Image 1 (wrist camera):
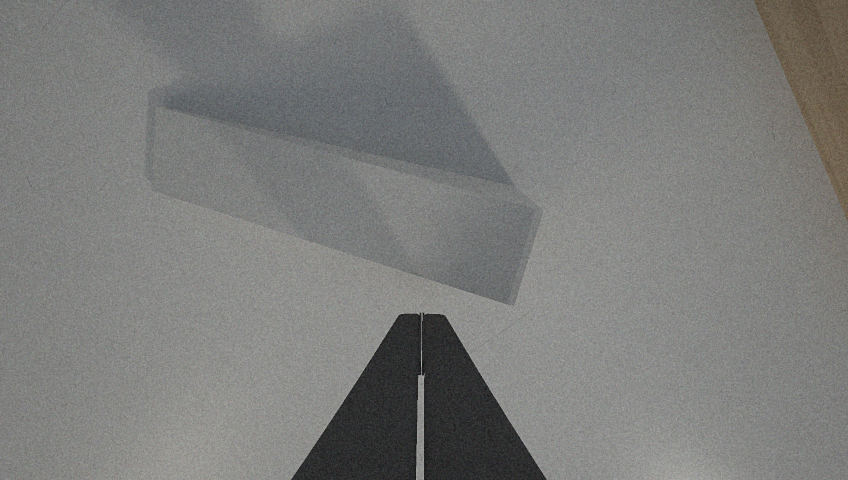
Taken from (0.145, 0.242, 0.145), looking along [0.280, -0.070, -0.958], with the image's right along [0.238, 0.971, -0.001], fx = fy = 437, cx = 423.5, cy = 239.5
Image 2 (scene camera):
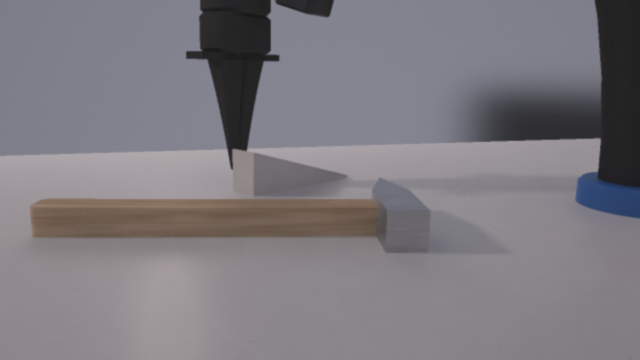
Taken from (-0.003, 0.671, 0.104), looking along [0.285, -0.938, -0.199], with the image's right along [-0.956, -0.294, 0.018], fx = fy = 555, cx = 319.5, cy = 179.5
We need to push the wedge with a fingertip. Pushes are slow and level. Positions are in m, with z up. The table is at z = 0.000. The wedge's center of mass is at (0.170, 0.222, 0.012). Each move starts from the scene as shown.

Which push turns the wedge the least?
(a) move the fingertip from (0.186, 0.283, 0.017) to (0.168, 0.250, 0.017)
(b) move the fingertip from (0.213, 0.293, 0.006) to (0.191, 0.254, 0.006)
(b)
